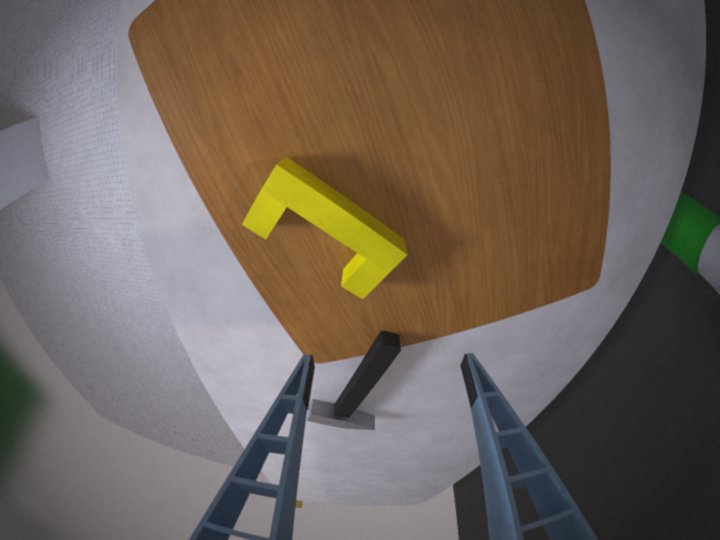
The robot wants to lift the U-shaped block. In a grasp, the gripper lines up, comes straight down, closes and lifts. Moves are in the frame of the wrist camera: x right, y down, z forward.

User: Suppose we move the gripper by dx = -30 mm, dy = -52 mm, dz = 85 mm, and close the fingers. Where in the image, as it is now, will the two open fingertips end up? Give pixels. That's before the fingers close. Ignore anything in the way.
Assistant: [292, 255] and [383, 255]

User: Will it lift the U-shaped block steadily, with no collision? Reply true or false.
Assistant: false

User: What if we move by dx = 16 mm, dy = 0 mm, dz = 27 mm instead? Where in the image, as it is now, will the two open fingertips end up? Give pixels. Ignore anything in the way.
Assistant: [350, 346] and [471, 343]
